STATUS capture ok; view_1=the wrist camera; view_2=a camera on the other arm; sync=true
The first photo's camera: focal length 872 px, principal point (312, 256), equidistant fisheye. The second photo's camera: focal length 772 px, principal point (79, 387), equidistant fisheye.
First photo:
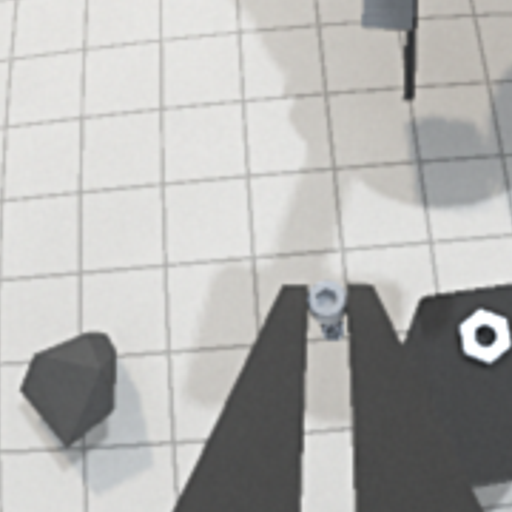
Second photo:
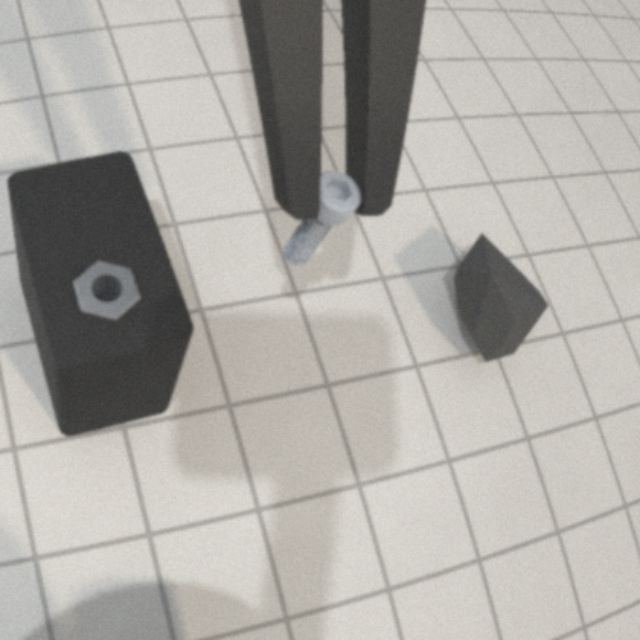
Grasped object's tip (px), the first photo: (333, 331)
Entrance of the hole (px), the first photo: (485, 335)
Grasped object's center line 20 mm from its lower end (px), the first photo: (327, 301)
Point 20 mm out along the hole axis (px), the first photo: (502, 312)
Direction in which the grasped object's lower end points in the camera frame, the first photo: [0.08, 0.37, 0.93]
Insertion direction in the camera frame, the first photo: [0.02, 0.32, 0.95]
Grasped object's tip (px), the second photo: (295, 254)
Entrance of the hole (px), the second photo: (106, 288)
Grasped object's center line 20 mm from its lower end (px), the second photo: (335, 195)
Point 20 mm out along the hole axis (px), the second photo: (111, 227)
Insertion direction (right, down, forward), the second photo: [0.00, 0.36, 0.93]
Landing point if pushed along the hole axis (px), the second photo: (287, 271)
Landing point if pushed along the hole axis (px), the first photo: (333, 337)
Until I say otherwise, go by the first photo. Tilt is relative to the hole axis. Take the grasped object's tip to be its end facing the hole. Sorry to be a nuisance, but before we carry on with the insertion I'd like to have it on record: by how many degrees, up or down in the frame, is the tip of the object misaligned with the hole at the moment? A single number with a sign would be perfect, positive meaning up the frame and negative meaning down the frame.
-3.0°
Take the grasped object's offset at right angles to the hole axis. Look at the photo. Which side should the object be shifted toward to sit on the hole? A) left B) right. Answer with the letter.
B
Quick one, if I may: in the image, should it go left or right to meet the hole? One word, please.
right
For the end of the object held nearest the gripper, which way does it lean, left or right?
left
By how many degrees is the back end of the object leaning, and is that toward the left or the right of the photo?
3.7°, toward the left.
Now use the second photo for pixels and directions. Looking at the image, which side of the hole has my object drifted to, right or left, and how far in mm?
Right, 31 mm
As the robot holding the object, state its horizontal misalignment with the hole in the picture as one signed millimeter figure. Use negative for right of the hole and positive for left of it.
-31 mm
